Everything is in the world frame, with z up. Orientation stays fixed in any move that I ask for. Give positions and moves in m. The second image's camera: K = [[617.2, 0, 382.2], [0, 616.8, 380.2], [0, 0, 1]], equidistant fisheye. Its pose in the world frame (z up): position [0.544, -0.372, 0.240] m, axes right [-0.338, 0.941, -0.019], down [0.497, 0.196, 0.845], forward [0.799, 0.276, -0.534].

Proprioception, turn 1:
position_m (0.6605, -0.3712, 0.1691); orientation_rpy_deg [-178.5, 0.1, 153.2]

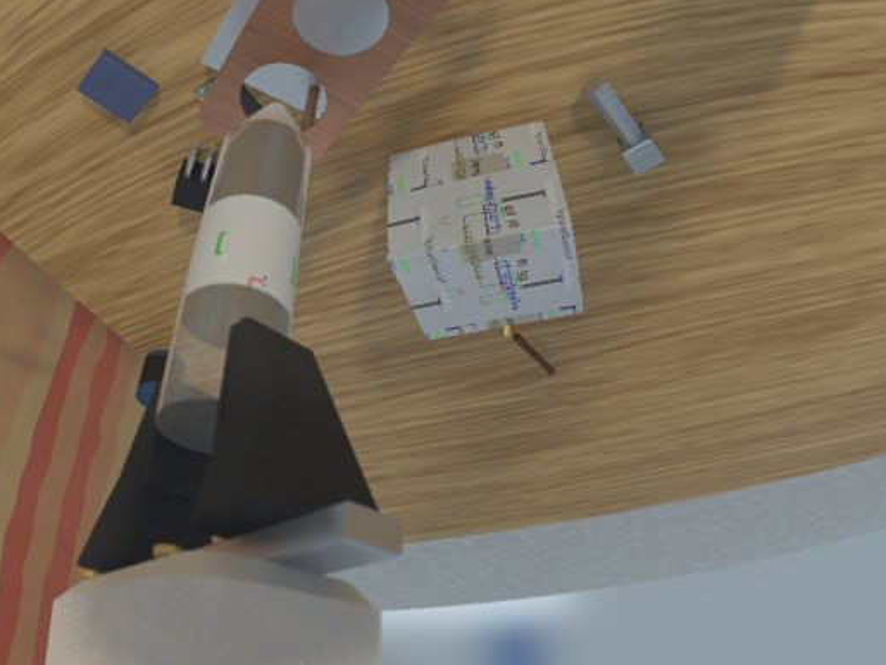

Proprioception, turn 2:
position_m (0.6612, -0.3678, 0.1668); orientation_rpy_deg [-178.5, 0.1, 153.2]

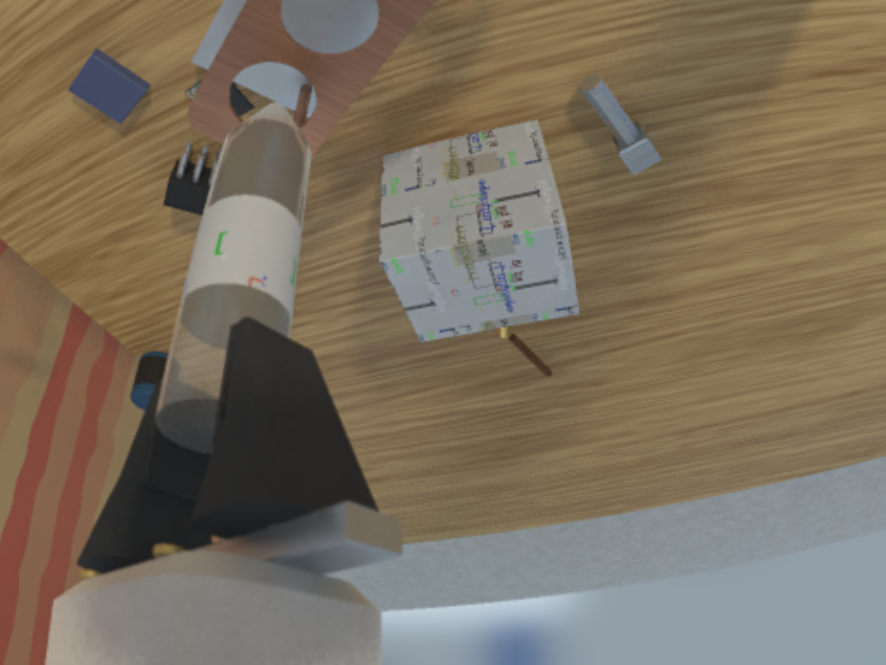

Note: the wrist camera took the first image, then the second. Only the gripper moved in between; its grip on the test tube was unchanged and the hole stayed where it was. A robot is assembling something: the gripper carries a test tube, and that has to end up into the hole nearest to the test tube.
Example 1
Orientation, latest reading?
[-178.5, 0.1, 153.2]
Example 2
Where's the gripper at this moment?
(0.6612, -0.3678, 0.1668)
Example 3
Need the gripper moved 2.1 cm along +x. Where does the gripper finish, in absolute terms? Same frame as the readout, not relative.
(0.6822, -0.3678, 0.1668)
